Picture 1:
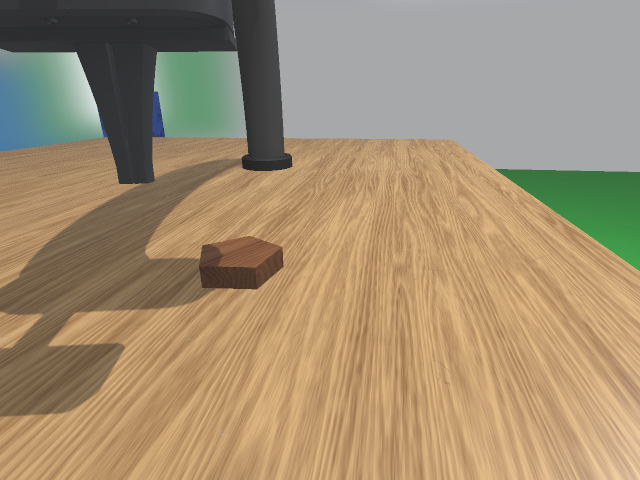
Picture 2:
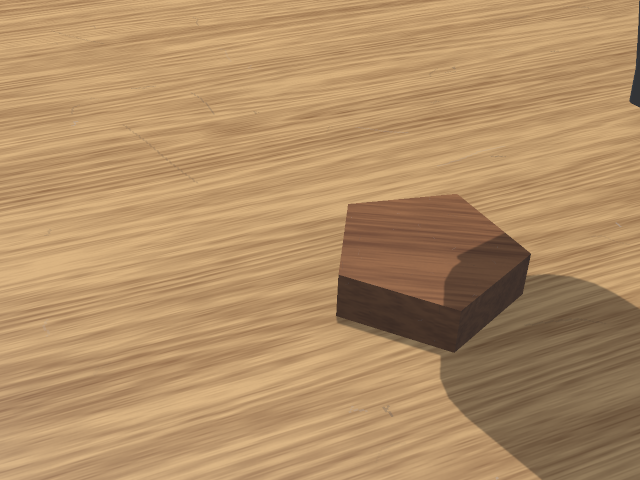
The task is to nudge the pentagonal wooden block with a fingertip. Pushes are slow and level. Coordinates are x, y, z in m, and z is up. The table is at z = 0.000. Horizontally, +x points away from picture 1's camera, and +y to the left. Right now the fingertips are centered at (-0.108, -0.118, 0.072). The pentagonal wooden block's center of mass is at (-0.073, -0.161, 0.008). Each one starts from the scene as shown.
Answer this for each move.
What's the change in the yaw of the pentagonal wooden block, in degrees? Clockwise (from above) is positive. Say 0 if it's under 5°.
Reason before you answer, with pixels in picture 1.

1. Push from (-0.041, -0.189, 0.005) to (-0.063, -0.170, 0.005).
Center of mass: (239, 261)
Path: (282, 247) to (254, 259)
The line of the push goes through the center of mass.
That leaves almost no lever to turn it.
Answer: 0

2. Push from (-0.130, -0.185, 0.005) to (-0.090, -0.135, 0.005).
Center of mass: (239, 261)
Path: (261, 307) to (195, 275)
Looking along the push, its line passes 0.029 m left of the center of mass.
Pushing on the left turns it clockwise.
Answer: 25
